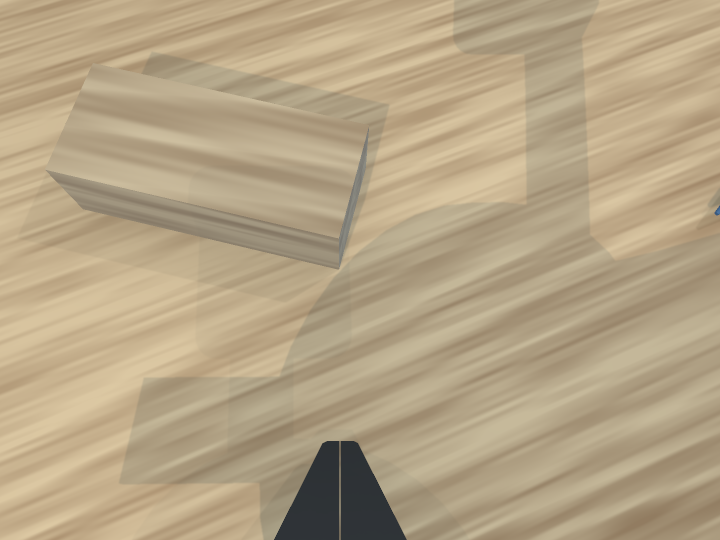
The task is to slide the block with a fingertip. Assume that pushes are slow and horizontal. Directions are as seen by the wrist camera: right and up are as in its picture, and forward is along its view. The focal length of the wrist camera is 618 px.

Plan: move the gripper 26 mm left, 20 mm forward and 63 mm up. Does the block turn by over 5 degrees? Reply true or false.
true

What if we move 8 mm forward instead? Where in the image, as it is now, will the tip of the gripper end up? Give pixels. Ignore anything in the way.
[341, 436]
